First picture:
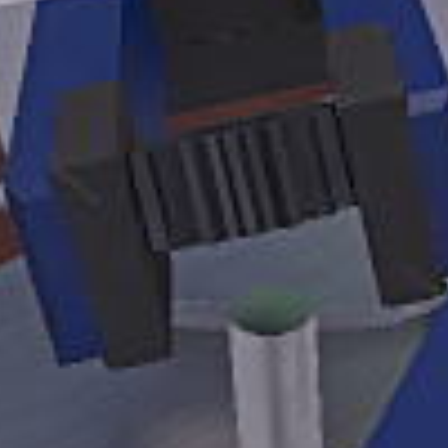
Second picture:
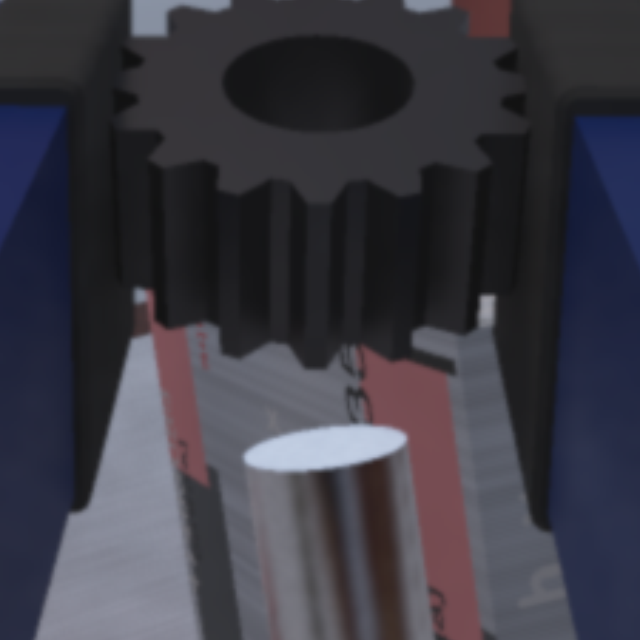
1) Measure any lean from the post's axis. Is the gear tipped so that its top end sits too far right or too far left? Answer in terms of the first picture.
left

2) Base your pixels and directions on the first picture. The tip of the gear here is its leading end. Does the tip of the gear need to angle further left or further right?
Further left

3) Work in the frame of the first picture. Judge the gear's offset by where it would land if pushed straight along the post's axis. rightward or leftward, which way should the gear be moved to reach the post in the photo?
rightward

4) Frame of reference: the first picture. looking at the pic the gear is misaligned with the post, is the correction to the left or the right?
to the right

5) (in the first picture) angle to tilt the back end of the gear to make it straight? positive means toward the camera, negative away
+27°
